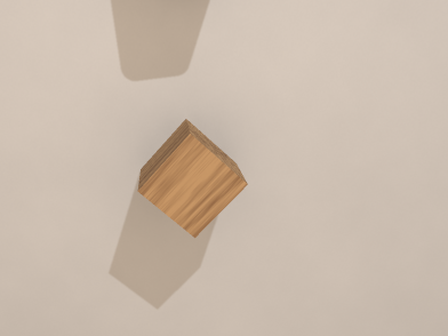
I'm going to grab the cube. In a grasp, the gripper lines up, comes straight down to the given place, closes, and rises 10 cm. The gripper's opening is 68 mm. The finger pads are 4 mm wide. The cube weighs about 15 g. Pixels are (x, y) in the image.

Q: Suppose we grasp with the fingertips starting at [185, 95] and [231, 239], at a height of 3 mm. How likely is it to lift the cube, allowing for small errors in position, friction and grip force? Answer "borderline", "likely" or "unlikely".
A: borderline
